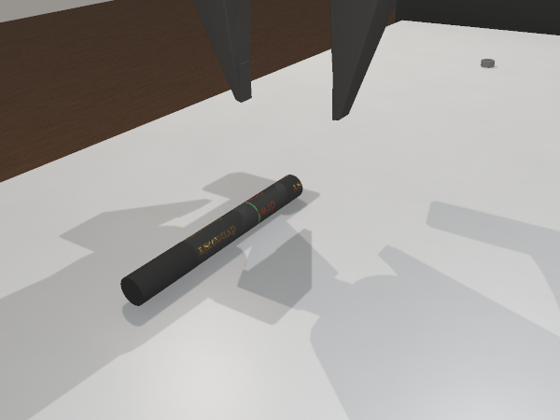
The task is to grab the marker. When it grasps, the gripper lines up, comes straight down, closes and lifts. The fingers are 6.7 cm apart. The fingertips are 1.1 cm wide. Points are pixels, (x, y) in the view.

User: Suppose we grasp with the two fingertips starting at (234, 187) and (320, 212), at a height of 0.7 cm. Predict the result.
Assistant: It's held firmly, and lifts cleanly.
